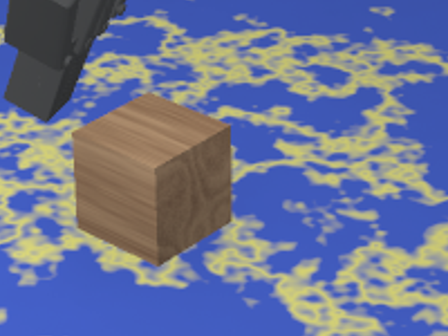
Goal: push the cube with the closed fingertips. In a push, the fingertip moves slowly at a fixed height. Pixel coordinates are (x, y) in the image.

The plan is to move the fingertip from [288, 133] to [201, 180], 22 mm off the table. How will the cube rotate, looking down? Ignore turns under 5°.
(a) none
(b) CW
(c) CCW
b

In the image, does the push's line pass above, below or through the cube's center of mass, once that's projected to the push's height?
Below it

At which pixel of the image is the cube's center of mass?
[153, 177]
